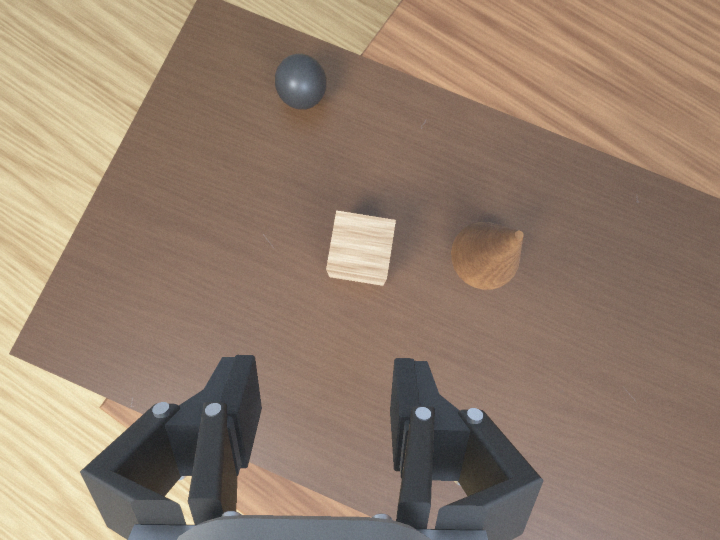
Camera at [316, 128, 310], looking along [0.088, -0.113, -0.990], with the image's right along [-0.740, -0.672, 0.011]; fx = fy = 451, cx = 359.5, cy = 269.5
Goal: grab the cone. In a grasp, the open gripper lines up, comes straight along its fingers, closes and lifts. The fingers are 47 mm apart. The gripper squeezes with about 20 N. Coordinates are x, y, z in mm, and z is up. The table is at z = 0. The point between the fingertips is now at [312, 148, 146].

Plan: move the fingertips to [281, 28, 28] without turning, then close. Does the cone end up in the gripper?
Yes.

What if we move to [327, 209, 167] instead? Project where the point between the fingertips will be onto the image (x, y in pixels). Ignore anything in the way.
[140, 516]

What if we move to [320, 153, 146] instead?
[297, 380]

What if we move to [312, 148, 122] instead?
[329, 377]

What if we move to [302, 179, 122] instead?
[294, 454]
